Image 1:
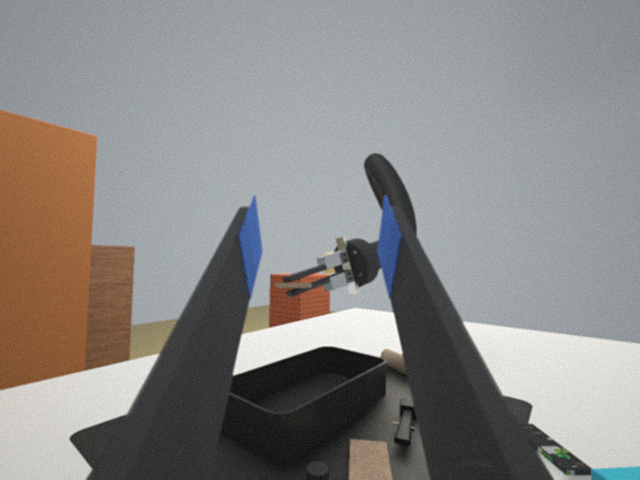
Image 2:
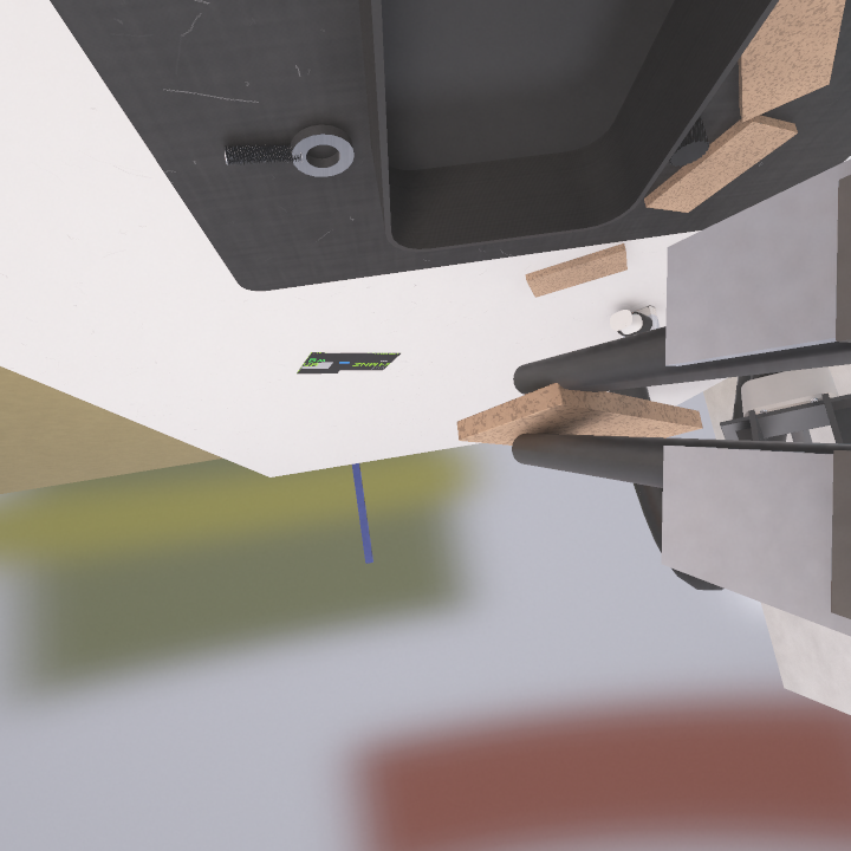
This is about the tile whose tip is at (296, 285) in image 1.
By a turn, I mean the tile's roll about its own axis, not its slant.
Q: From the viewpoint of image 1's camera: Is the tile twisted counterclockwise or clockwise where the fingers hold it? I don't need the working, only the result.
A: Clockwise
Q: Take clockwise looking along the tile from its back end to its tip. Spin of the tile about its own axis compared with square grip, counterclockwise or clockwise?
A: Counterclockwise
